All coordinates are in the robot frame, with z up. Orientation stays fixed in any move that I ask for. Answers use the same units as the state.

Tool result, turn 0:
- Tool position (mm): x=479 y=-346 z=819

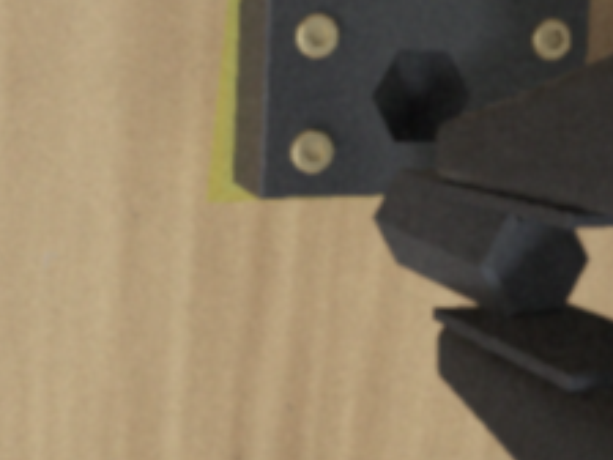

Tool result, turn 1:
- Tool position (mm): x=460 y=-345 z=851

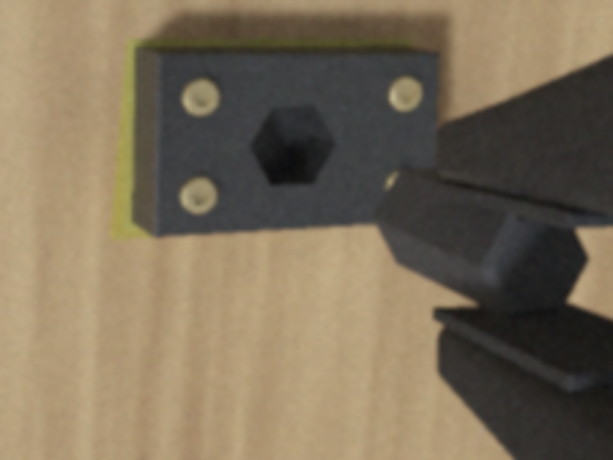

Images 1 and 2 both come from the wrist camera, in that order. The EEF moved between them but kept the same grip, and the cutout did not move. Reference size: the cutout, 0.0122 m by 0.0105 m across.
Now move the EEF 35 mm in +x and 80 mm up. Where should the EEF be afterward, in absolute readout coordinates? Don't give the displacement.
x=495 y=-345 z=931
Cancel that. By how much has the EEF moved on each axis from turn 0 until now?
x=-19 y=1 z=32
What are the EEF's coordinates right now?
x=460 y=-345 z=851
